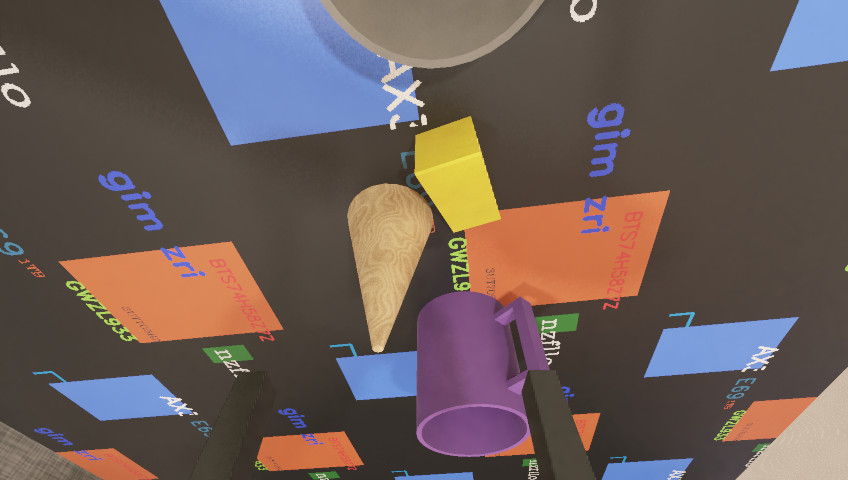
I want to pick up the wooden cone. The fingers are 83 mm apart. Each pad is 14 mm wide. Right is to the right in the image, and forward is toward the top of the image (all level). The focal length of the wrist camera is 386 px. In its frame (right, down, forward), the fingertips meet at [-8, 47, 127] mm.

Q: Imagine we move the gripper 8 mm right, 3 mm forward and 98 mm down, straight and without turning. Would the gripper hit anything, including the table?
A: No
